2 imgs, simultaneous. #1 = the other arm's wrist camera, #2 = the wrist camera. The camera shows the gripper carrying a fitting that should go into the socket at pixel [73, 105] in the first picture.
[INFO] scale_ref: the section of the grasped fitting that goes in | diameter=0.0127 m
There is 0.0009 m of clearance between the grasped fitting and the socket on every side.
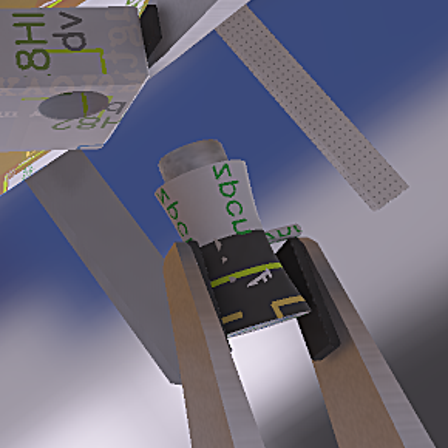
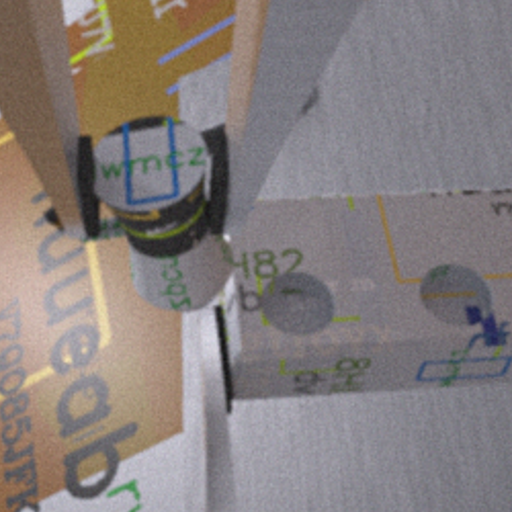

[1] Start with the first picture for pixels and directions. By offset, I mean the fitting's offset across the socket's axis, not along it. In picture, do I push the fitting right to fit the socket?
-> No

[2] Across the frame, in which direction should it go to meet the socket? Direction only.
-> left

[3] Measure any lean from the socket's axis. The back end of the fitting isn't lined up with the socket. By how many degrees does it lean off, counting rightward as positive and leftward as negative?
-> +11°
